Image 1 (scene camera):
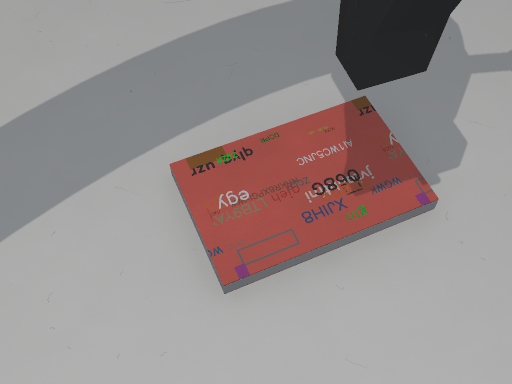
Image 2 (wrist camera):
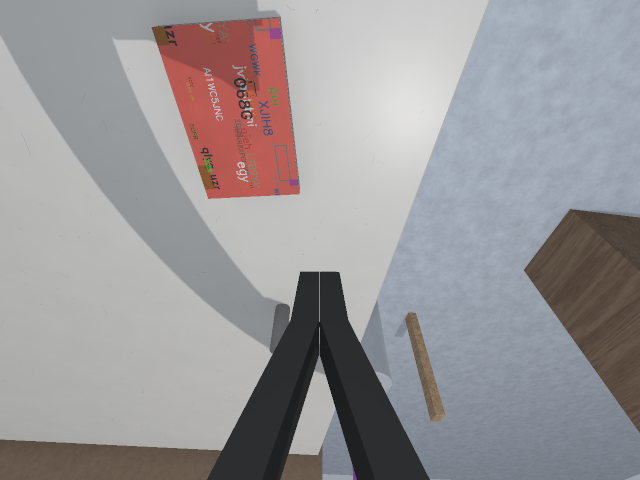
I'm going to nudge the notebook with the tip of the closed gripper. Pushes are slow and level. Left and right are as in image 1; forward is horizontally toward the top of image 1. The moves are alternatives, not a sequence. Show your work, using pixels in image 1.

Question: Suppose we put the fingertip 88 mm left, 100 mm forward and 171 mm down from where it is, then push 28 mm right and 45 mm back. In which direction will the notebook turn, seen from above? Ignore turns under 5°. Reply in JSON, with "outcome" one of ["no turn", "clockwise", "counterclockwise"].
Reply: Center of mass: (300, 186)
Path: (176, 142) to (218, 203)
Looking along the push, its line passes 49 mm right of the center of mass.
Pushing on the right turns it counterclockwise.
Answer: {"outcome": "counterclockwise"}

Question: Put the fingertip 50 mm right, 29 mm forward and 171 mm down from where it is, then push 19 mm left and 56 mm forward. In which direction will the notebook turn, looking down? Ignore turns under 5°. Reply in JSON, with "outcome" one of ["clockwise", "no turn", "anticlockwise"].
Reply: Center of mass: (300, 186)
Path: (410, 243) to (367, 163)
Looking along the push, its line passes 45 mm right of the center of mass.
Pushing on the right turns it counterclockwise.
Answer: {"outcome": "anticlockwise"}

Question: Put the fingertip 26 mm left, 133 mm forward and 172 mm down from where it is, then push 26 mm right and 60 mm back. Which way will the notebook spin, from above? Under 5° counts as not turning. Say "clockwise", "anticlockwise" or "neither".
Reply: Center of mass: (300, 186)
Path: (273, 104) to (318, 179)
Looking along the push, its line passes 12 mm left of the center of mass.
Pushing on the left turns it clockwise.
Answer: clockwise

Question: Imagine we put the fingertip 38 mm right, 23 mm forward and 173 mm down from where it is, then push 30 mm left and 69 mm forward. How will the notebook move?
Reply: Center of mass: (300, 186)
Path: (390, 254) to (329, 156)
Looking along the push, its line passes 27 mm right of the center of mass.
Pushing on the right turns it counterclockwise.
Answer: It slides, and turns counterclockwise by about 30° (seen from above).

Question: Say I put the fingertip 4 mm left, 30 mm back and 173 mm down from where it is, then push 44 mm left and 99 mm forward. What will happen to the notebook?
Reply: Center of mass: (300, 186)
Path: (321, 345) to (239, 185)
Looking along the push, its line passes 33 mm left of the center of mass.
Pushing on the left turns it clockwise.
Answer: It slides, and turns clockwise by about 35° (seen from above).

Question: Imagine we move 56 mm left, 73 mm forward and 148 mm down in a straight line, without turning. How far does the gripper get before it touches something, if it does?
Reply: Path of the gripper's tip: (380, 62) to (225, 155)
Height above the table: 178 mm to 30 mm
Nothing is in the way.
Answer: All the way

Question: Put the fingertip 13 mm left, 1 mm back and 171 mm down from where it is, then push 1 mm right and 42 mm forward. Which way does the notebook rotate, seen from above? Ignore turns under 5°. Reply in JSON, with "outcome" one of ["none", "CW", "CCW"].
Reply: Center of mass: (300, 186)
Path: (301, 291) to (300, 223)
Looking along the push, its line passes 1 mm left of the center of mass.
That leaves almost no lever to turn it.
Answer: {"outcome": "none"}

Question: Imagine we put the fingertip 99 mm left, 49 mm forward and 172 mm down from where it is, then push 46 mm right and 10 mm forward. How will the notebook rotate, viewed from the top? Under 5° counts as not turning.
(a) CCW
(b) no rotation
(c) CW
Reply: Center of mass: (300, 186)
Path: (151, 214) to (230, 199)
The line of the push goes through the center of mass.
That leaves almost no lever to turn it.
Answer: b
